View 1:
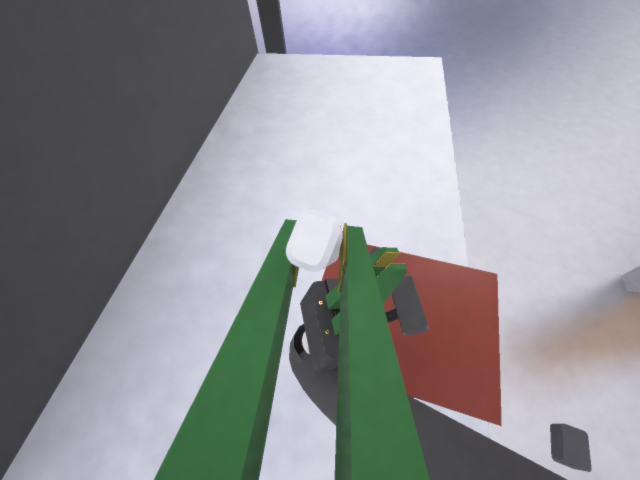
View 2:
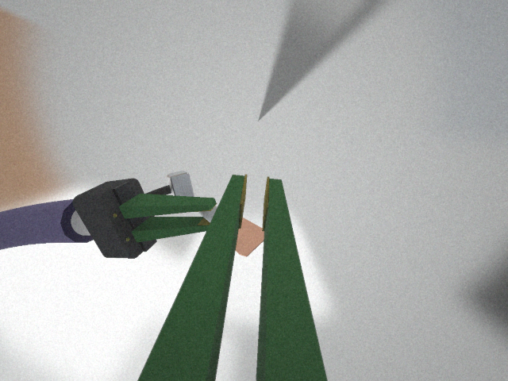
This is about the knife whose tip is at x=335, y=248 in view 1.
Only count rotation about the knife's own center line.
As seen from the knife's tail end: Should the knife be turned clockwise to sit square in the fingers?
No

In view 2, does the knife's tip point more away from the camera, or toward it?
Toward

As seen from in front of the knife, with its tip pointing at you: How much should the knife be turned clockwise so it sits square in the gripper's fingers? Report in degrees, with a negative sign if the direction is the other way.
+16
